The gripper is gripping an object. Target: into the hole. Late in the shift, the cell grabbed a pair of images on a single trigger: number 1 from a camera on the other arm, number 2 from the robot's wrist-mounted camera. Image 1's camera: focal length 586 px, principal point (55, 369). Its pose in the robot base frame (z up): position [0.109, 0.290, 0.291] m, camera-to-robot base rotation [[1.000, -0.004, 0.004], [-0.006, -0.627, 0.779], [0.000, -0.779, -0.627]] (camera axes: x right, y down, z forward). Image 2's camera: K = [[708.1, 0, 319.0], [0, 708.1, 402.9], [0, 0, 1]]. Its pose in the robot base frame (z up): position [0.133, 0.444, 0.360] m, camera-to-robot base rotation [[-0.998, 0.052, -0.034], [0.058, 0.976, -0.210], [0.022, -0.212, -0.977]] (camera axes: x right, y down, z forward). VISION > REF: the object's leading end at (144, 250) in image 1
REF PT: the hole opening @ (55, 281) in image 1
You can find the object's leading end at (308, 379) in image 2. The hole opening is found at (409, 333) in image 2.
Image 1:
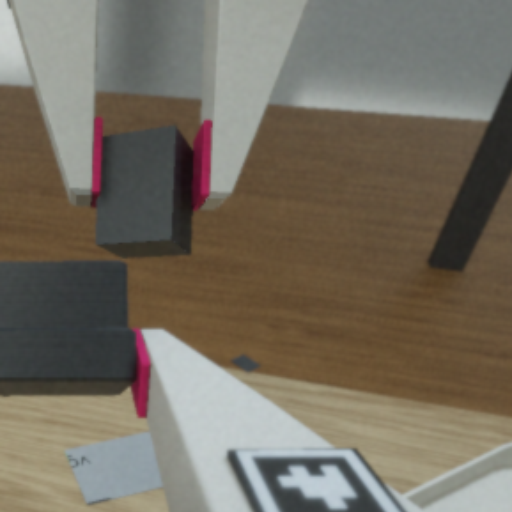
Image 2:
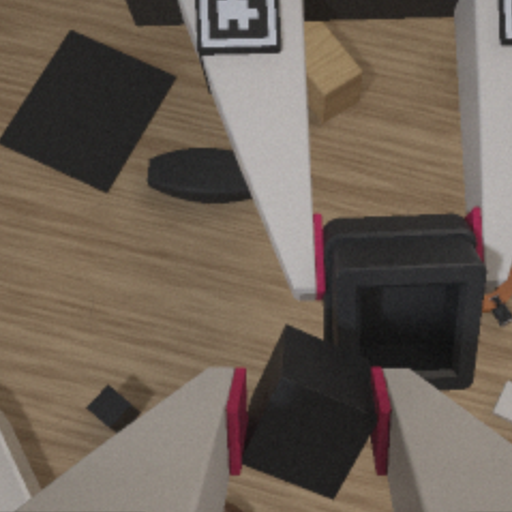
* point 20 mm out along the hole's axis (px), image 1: (54, 194)
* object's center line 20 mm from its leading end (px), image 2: (308, 429)
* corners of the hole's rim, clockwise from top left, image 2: (361, 291), (461, 287), (452, 372), (360, 376)
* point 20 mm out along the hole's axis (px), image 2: (427, 388)
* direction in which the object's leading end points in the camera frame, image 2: [-0.01, -0.44, 0.90]
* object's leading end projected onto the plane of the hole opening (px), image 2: (306, 357)
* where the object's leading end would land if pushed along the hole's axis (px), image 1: (145, 286)
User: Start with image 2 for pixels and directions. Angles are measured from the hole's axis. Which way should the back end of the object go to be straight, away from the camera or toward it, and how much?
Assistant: Away from the camera, 9 degrees.
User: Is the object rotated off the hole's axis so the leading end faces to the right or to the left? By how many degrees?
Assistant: right, 1°
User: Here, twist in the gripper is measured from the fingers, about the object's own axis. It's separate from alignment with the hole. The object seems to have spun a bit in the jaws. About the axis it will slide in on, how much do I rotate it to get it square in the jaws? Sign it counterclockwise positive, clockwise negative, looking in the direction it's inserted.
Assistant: 25°
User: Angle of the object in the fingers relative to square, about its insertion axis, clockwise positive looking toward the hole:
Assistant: +25°
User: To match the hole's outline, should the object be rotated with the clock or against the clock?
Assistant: against
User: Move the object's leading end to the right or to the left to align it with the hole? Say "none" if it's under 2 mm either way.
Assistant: right
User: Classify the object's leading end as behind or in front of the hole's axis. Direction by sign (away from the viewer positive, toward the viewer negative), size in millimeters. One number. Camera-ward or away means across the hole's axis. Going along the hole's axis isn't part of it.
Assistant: 0.5
